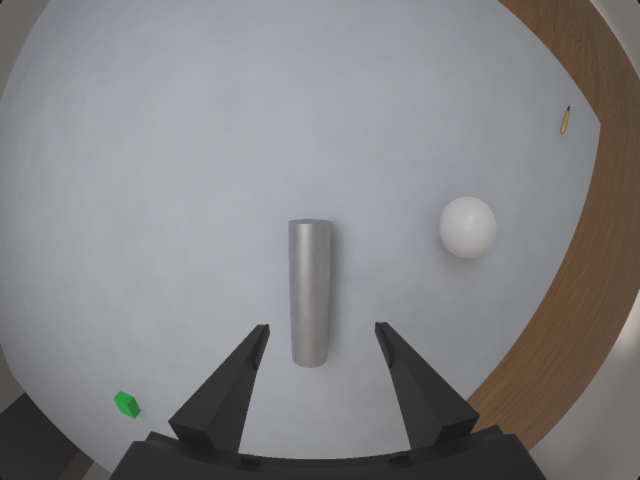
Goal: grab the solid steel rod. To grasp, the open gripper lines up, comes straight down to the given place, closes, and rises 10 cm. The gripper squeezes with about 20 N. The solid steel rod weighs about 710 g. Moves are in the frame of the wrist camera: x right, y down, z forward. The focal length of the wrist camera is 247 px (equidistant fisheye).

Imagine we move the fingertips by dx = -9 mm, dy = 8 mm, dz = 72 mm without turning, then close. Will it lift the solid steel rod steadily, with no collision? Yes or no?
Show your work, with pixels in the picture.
Open fingertips: [276, 307] and [345, 306]
Their height above the table: 11 mm
Way in: clear.
The fingers overlap it by 21 mm from their tips.
Width at the pads: 31 mm
Once gripped, the pads press on it head-on.
Weight: about 710 g
Center of mass: [309, 297], 12 mm horizontally from the middle of where it's gripped
The pads can hold that.
Answer: Yes

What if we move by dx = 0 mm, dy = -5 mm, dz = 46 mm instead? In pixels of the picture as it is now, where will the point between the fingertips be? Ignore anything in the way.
[321, 300]

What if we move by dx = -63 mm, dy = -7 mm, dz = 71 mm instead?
[244, 288]
